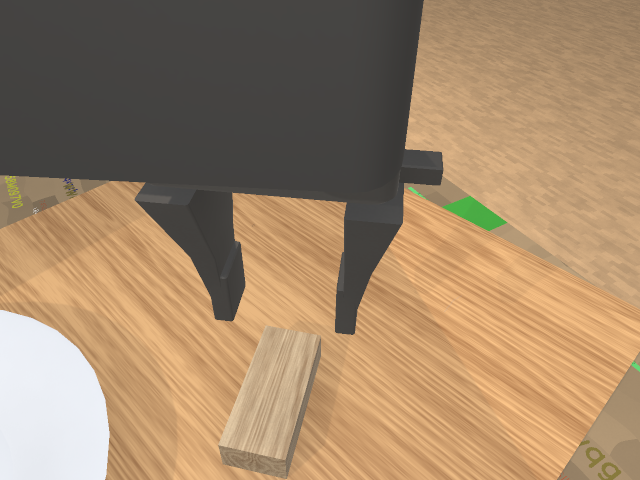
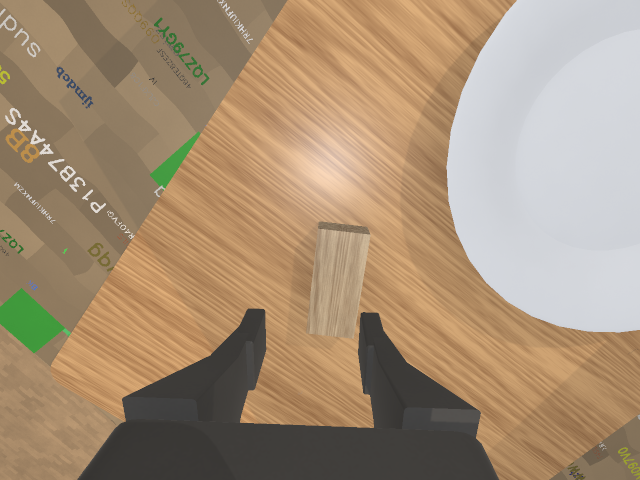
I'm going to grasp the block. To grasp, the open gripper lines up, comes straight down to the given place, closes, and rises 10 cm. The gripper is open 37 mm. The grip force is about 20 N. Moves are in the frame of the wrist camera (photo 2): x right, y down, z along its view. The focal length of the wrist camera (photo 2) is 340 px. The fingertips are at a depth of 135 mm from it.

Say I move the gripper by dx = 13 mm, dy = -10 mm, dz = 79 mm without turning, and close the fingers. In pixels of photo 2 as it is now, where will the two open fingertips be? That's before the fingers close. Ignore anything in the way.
(306, 281) and (365, 283)

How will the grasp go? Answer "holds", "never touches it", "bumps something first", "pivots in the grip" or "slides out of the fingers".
holds
